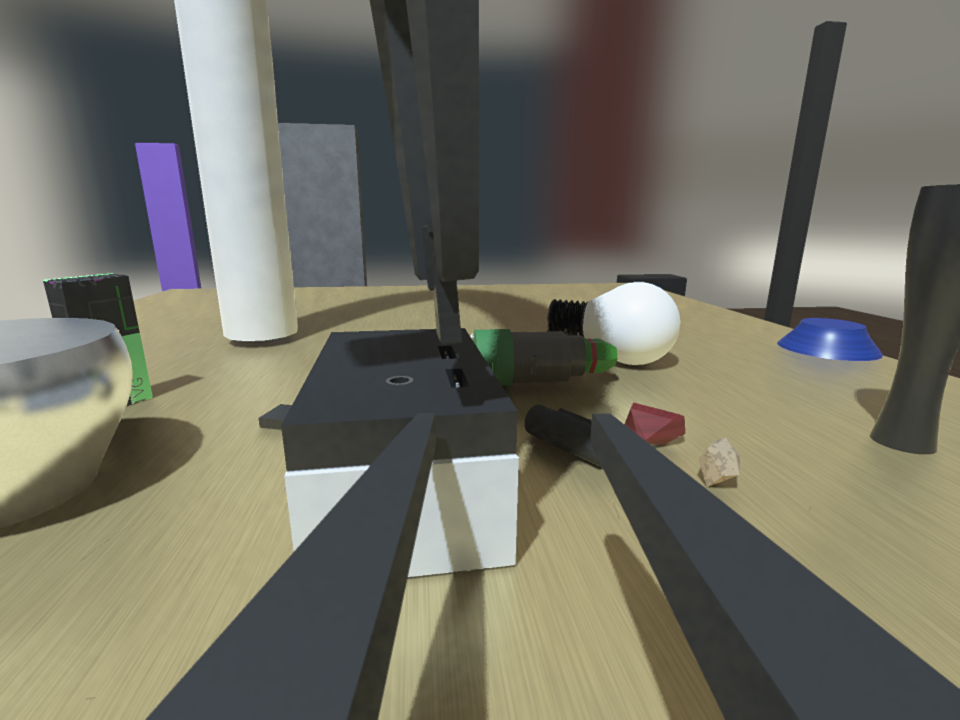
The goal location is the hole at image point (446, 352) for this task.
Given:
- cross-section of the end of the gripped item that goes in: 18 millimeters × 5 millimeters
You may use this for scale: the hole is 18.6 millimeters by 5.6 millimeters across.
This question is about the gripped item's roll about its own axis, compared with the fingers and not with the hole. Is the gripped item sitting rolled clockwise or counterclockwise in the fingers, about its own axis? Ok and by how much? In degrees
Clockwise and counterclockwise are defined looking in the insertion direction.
Clockwise, 13 degrees

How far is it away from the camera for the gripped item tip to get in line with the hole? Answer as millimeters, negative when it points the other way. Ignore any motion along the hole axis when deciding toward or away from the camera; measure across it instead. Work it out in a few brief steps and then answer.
Leading end at (448, 338), hole at (446, 352)
Gap along the axis ≈ 18.6 mm
Pushed straight in, it lands at (449, 406)
Its miss has a component of 52.7 px toward the camera
Scale that way ≈ 0.98 px/mm
Offset = 52.7 / 0.98 = 53.8 mm
Final answer: 53.8

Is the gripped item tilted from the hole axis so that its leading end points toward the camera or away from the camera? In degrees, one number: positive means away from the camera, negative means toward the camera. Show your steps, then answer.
If it were straight, the gripped item would be seen about 76° from end-on
It's seen about 81° from end-on
Its back end leans 81 - 76 = 5° away from the camera, so its leading end points toward the camera
Final answer: -5

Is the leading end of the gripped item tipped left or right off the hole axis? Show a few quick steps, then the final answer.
Leading end at (448, 338)
10 mm back along its center line: (445, 299)
If it were straight, that would be at (448, 299)
The difference has a component of 3.1 px left
At about 4.01 px/mm, that's 3.1 / 4.01 = 0.8 mm
Its back end leans asin(0.8 / 10) = 5° that way, so its leading end points right
Final answer: Right

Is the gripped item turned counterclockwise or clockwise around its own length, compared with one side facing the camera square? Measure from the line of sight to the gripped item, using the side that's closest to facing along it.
Counterclockwise
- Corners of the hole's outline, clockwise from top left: (437, 345), (451, 345), (457, 358), (441, 359)
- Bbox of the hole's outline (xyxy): [437, 345, 457, 359]
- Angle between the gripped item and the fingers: 0 degrees
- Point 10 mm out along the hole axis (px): (446, 325)
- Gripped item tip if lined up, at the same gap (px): (446, 302)
